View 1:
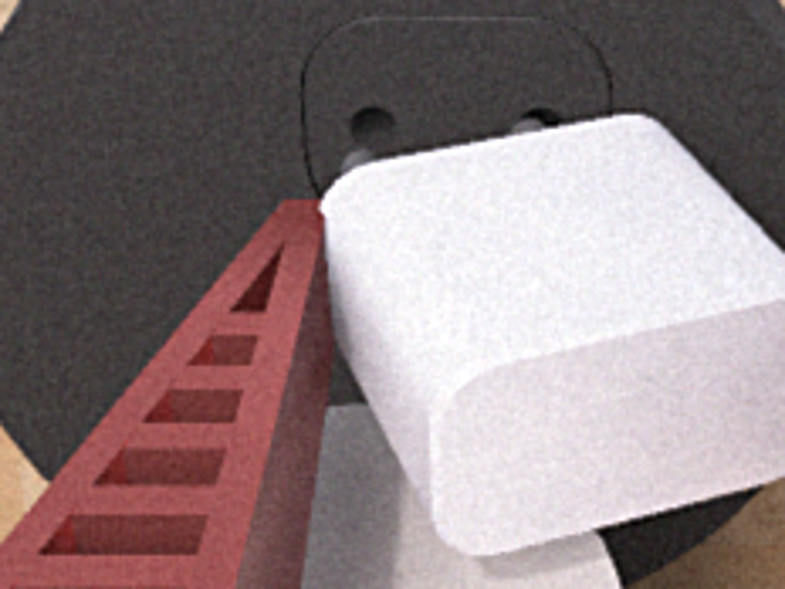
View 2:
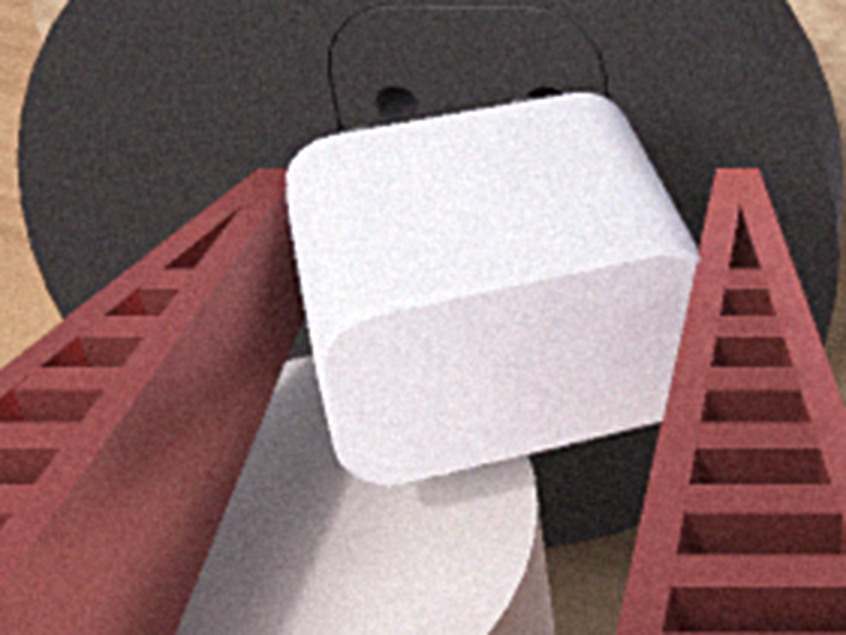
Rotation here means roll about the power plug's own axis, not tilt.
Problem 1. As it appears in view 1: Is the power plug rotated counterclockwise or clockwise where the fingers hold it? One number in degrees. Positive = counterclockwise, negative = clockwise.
-0.1
